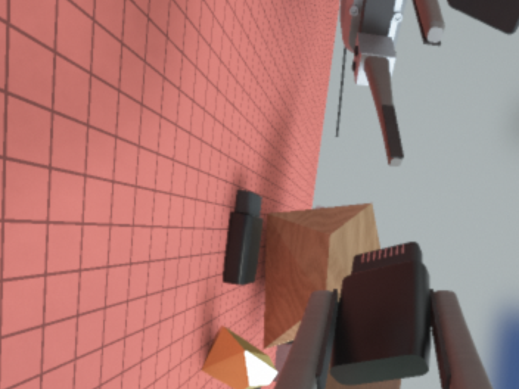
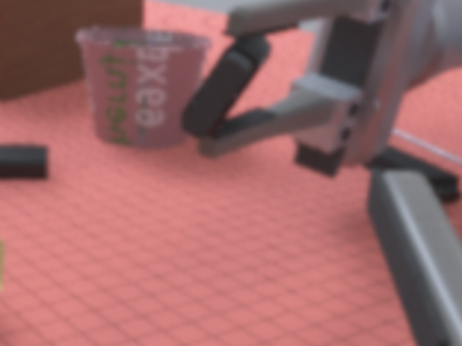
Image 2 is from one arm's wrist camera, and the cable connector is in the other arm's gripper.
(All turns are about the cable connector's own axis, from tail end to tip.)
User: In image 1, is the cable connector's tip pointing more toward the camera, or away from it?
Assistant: away

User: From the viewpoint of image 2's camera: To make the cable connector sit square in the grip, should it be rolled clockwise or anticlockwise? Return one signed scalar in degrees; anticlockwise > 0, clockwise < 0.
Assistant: +21
